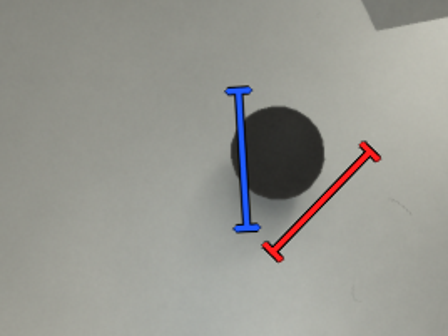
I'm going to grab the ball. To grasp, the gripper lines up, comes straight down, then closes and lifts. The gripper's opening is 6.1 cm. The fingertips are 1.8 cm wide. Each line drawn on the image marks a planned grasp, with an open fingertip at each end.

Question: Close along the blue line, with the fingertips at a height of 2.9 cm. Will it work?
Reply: No.
